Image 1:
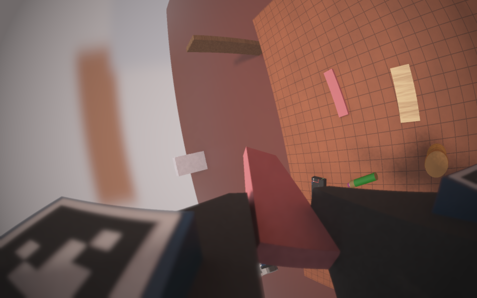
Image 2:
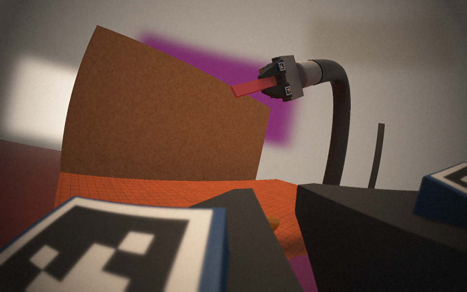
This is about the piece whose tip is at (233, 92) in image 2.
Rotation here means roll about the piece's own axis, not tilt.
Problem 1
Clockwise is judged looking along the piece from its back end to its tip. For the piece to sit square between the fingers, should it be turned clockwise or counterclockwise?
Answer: counterclockwise
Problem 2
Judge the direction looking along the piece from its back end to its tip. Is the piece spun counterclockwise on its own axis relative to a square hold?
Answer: no
